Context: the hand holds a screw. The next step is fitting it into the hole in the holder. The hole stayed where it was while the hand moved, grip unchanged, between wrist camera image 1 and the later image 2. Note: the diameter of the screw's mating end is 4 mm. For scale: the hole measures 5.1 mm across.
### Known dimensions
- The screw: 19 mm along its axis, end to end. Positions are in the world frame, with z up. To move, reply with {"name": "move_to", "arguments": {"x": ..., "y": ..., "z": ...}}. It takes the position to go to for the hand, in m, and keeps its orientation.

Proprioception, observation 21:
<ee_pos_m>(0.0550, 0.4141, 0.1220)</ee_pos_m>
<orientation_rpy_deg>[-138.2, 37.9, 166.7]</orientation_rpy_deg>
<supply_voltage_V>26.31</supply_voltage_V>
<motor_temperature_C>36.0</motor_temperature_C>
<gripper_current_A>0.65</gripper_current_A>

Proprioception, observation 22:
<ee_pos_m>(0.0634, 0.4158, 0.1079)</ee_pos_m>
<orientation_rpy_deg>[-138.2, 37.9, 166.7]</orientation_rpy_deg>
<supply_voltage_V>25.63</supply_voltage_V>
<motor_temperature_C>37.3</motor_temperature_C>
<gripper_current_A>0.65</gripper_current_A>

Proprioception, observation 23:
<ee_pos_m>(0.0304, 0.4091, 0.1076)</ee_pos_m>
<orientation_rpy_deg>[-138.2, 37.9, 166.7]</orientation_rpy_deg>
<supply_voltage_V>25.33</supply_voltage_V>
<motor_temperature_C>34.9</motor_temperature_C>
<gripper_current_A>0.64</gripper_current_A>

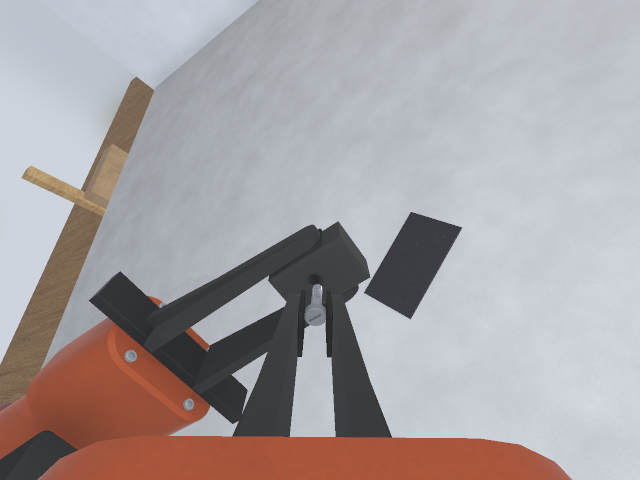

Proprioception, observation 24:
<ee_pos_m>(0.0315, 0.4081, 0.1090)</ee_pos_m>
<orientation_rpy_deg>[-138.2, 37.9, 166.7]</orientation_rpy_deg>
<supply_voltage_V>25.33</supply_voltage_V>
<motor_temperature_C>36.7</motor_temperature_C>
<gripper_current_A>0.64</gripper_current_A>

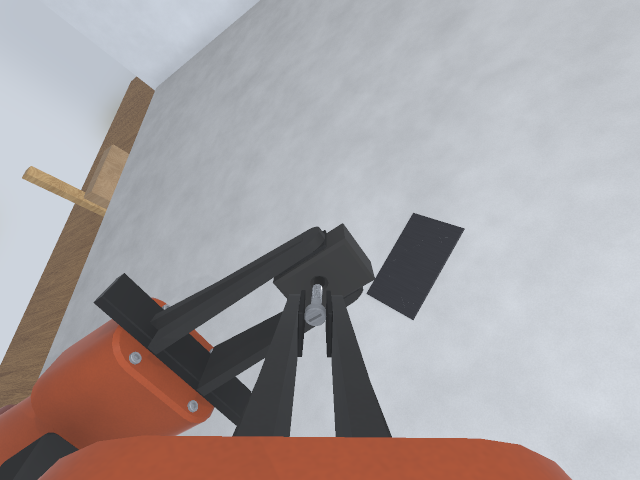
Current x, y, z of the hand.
(0.0315, 0.4081, 0.1090)

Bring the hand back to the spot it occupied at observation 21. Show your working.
Now at (0.0315, 0.4081, 0.1090)
Move by (0.0235, 0.0060, 0.0130)
x: 0.0315 + 0.0235 = 0.0550
y: 0.4081 + 0.0060 = 0.4141
z: 0.1090 + 0.0130 = 0.1220
Answer: {"name": "move_to", "arguments": {"x": 0.0550, "y": 0.4141, "z": 0.1220}}
